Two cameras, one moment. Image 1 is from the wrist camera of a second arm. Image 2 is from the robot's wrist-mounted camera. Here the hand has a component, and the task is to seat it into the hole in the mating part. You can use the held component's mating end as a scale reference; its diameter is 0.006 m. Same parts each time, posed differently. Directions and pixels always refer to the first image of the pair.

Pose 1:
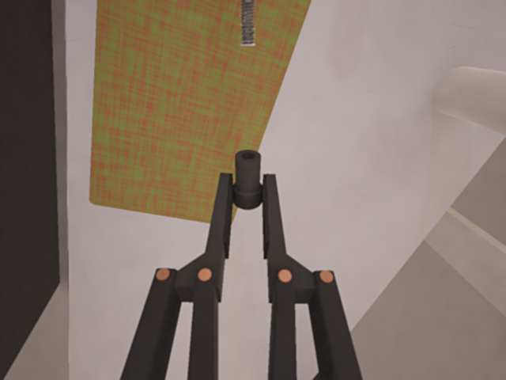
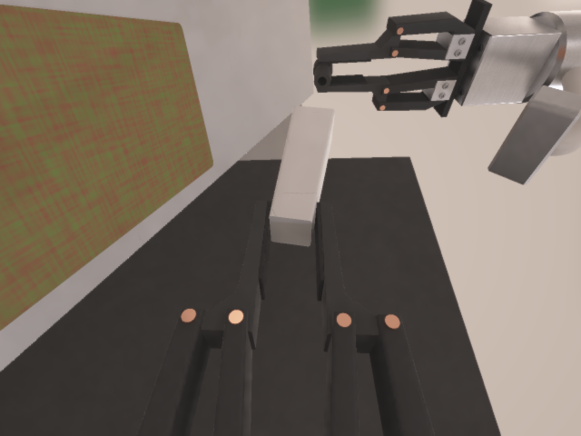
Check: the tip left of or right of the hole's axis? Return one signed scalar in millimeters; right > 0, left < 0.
-0.4
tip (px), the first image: (247, 45)
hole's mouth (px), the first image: (248, 155)
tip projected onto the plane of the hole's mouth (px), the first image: (247, 152)
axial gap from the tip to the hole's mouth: 46.7 mm

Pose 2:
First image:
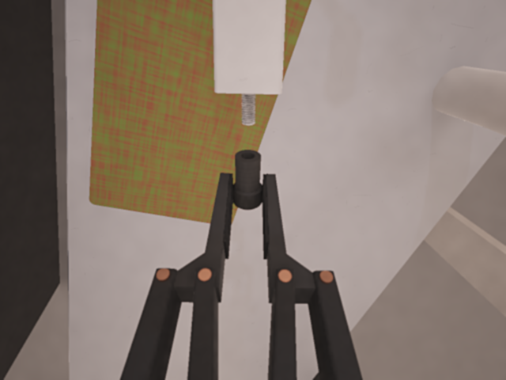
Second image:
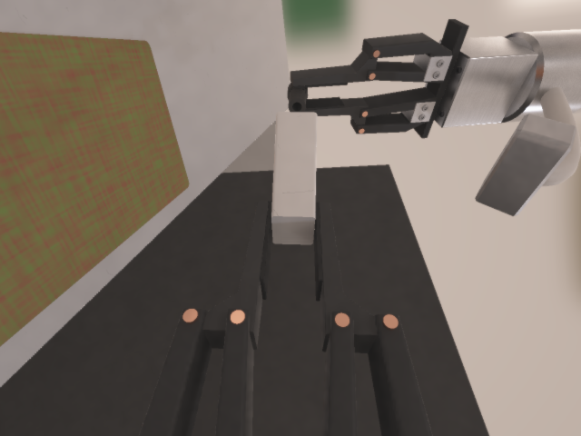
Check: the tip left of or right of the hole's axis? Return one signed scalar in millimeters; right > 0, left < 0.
0.0
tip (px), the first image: (248, 122)
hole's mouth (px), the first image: (248, 155)
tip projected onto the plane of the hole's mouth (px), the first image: (248, 155)
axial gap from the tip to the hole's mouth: 16.5 mm

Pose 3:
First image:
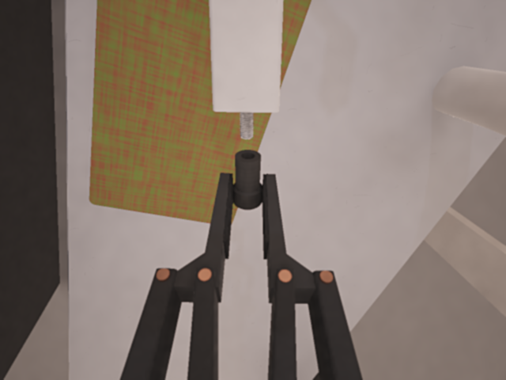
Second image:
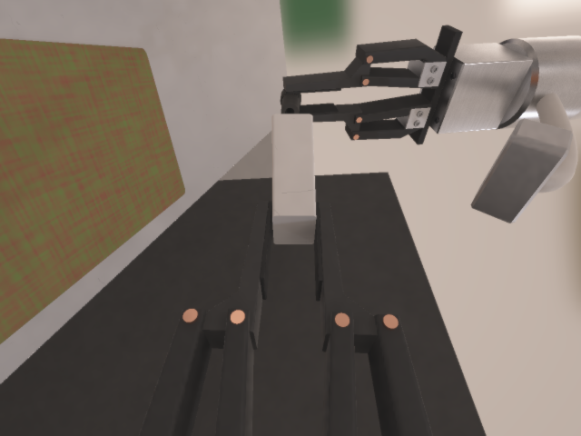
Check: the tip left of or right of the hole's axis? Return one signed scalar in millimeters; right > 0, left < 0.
-0.7
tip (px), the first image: (246, 136)
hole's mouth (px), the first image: (248, 155)
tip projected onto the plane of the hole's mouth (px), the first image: (246, 157)
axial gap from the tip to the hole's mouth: 10.9 mm
